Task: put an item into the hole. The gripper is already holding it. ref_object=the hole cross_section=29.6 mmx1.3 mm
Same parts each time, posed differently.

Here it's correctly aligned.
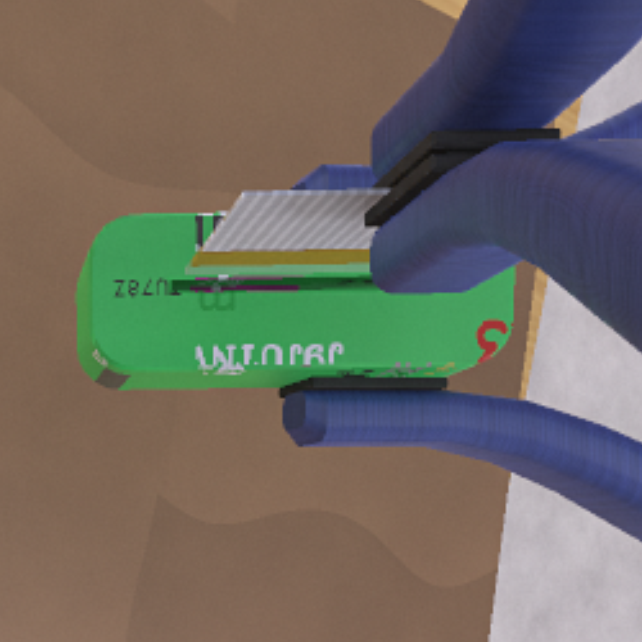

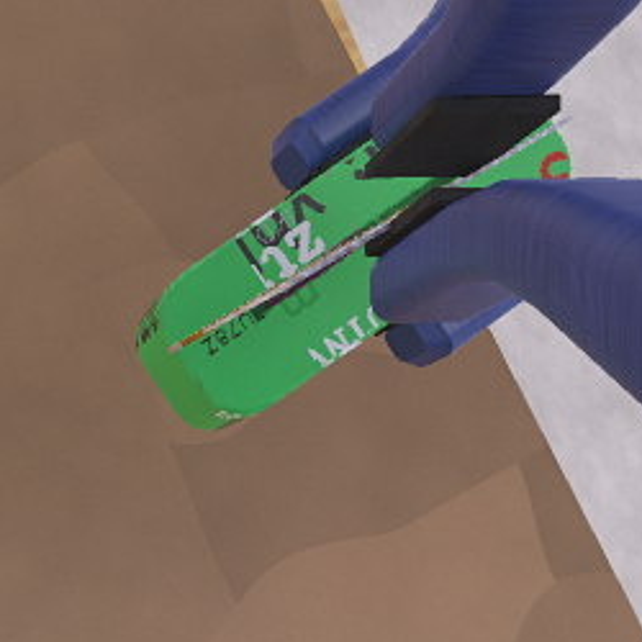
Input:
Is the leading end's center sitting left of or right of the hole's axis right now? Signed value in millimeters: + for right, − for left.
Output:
-10

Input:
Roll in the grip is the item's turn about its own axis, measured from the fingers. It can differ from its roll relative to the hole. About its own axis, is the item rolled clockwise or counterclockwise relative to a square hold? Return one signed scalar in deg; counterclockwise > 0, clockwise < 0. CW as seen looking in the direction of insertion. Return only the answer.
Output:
30

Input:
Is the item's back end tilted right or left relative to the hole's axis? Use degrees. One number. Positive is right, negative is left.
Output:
9

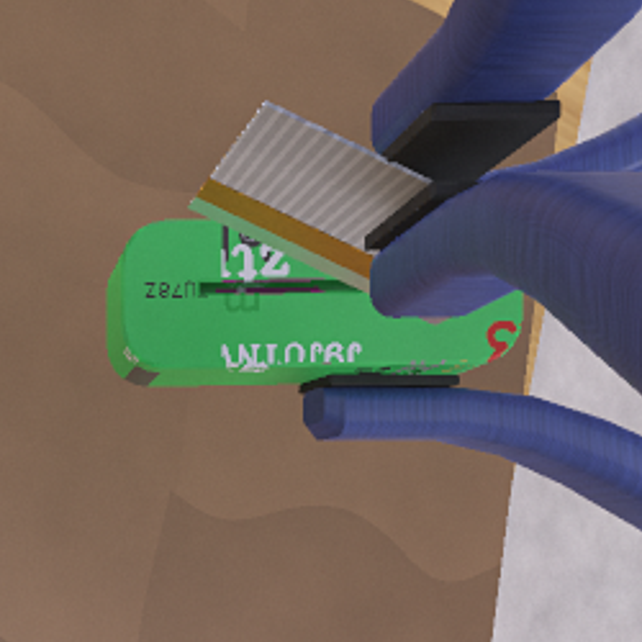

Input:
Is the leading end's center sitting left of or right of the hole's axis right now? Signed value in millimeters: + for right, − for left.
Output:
-6

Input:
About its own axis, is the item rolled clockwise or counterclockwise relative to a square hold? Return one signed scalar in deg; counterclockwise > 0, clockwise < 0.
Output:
-25

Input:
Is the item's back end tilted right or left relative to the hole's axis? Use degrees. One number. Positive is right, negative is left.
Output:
2

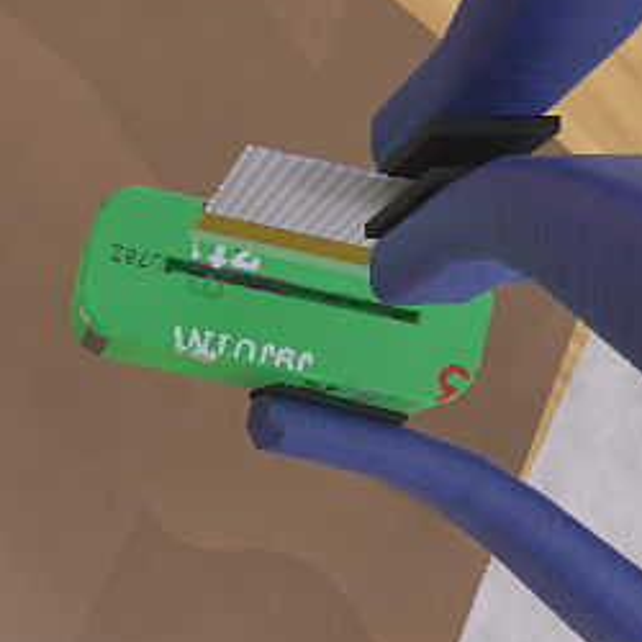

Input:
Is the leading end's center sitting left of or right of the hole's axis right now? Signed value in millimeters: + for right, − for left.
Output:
0

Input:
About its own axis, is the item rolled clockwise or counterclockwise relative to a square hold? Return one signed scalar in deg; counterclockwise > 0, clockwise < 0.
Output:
-13

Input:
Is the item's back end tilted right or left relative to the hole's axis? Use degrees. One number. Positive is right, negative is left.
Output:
0

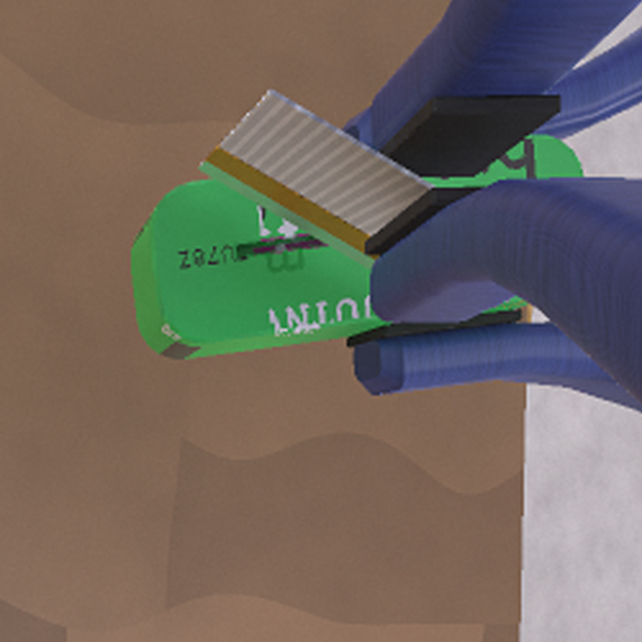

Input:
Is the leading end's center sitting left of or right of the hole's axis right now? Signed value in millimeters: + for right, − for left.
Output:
-7

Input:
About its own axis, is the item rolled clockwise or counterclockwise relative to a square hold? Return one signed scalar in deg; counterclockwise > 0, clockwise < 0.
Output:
-29

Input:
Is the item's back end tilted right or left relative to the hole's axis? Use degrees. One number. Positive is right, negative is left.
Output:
1

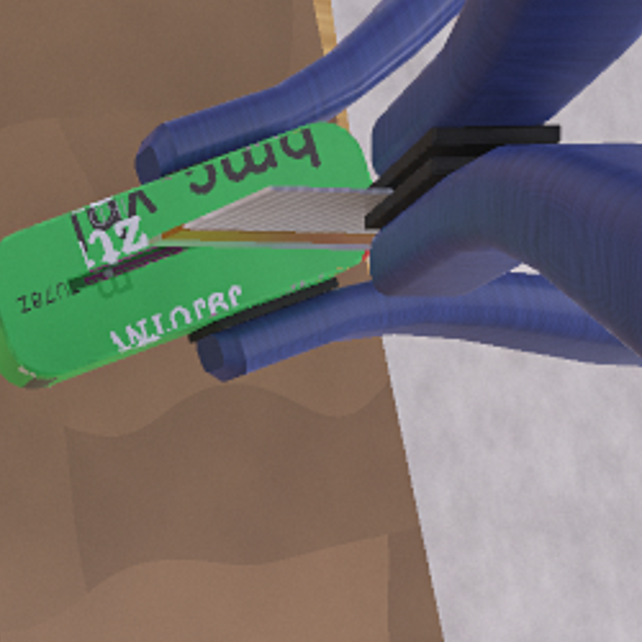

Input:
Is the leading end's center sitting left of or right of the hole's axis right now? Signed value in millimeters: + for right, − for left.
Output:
6

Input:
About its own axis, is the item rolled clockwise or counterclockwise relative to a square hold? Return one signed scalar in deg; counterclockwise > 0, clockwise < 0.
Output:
1

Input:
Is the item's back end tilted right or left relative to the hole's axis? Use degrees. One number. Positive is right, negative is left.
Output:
7

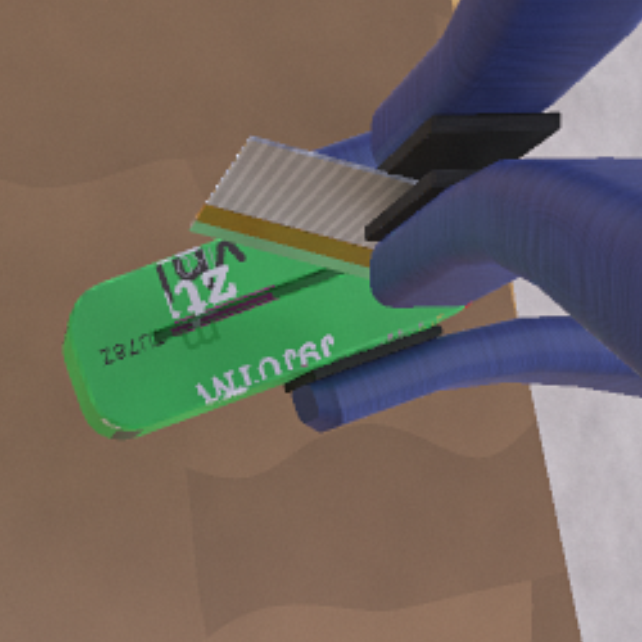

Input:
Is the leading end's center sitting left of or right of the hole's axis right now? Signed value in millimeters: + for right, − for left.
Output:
2

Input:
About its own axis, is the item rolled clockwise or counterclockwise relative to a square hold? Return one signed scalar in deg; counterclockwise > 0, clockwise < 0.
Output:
-16

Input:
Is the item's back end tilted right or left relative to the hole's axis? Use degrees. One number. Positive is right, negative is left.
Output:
2

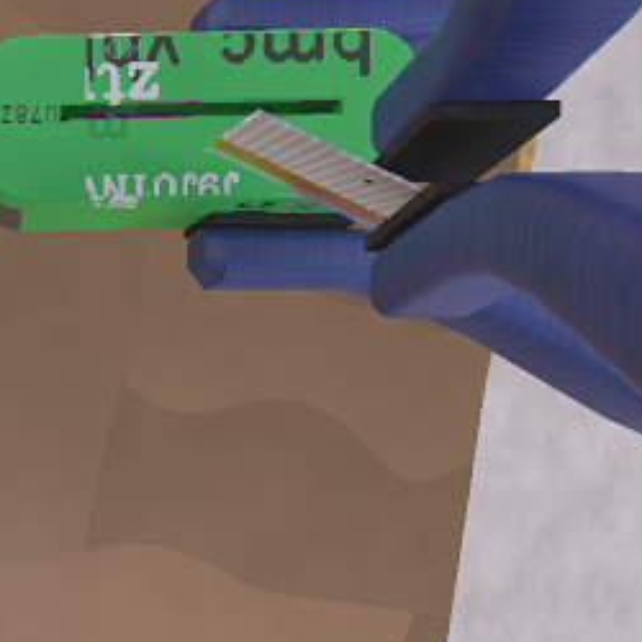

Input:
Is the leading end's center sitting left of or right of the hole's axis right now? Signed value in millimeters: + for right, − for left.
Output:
13

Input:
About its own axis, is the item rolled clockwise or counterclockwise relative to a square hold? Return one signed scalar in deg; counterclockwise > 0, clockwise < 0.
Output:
-25

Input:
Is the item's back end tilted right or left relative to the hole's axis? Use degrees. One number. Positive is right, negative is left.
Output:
-1
